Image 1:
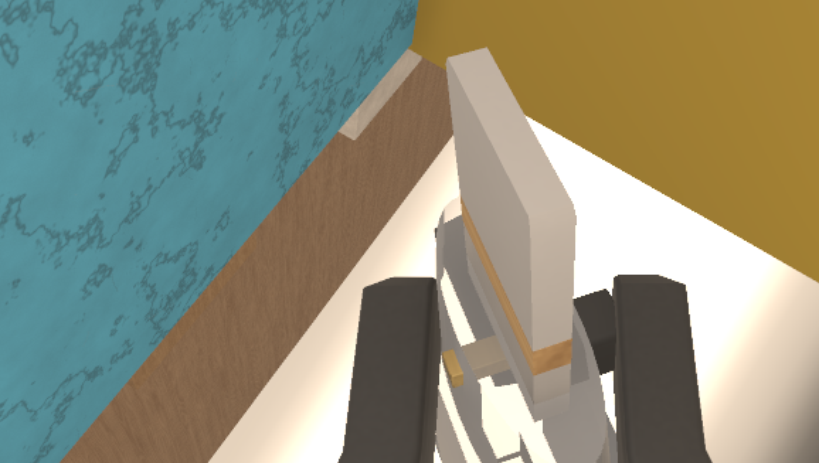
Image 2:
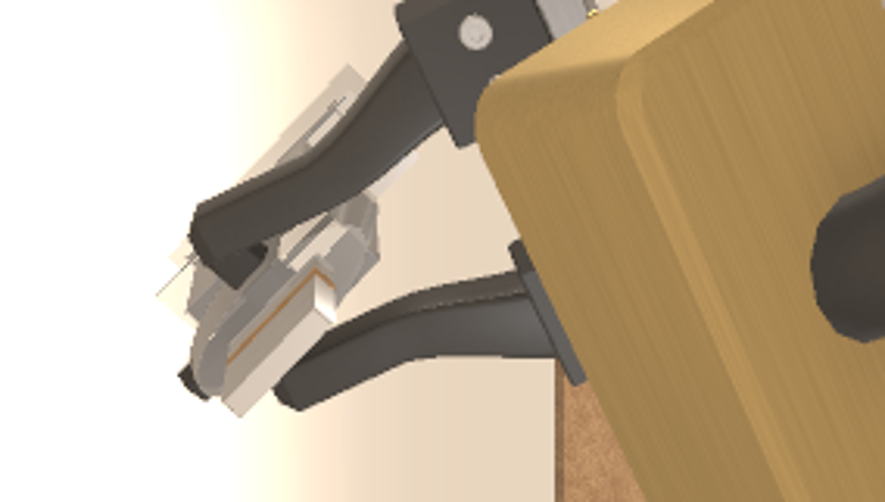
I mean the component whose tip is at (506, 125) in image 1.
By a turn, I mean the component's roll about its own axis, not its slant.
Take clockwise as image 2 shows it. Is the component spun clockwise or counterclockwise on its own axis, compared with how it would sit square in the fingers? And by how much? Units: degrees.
21° counterclockwise

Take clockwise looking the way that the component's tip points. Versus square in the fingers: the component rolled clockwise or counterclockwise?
clockwise

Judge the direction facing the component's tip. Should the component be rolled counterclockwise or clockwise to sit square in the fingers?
clockwise
